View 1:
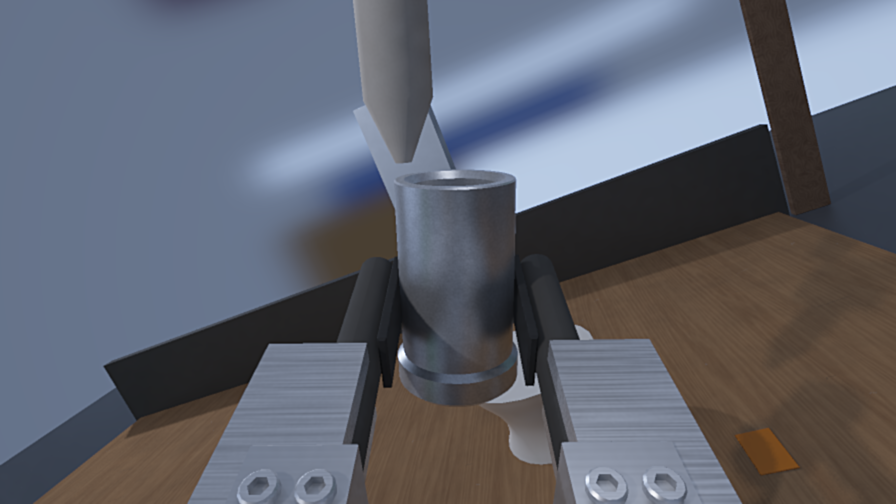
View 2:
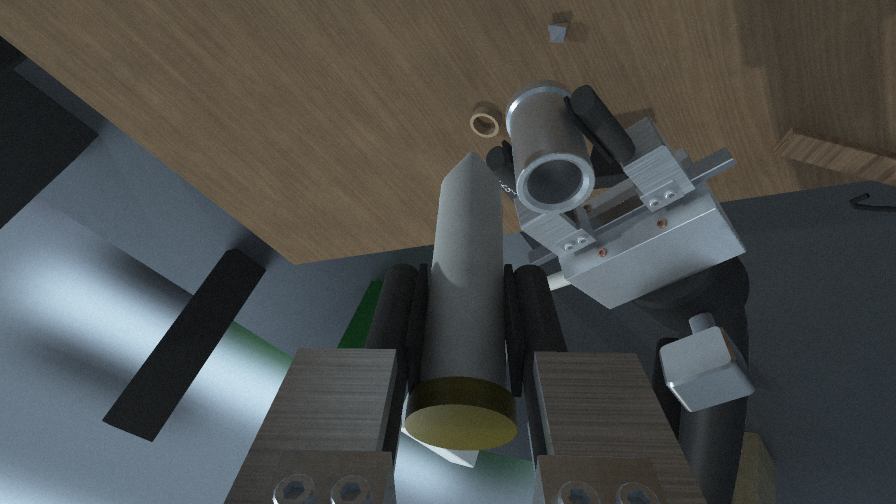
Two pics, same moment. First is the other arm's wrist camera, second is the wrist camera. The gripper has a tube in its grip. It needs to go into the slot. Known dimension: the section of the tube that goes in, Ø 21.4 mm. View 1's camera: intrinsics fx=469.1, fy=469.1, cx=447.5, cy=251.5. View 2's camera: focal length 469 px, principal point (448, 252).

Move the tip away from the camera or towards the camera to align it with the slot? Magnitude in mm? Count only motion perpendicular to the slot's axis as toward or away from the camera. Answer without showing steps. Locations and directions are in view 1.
towards, 33 mm
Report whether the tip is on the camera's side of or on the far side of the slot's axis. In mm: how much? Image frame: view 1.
far side, 33 mm
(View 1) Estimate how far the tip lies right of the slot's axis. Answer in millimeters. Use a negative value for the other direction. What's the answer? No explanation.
-14
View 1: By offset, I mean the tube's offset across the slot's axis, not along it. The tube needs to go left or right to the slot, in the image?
Right
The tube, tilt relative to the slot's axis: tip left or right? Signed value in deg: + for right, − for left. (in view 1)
2
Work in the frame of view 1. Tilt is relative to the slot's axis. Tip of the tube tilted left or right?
Right
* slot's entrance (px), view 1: (454, 177)
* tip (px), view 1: (403, 162)
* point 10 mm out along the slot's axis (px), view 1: (454, 137)
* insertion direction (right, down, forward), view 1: [0.02, 0.95, 0.30]
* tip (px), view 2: (472, 158)
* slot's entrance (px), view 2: (555, 185)
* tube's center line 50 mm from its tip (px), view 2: (468, 255)
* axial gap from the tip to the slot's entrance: 0 mm
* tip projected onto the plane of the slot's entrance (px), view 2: (472, 157)
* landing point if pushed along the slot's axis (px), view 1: (403, 163)
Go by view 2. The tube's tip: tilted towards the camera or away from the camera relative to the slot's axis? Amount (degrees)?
0 degrees
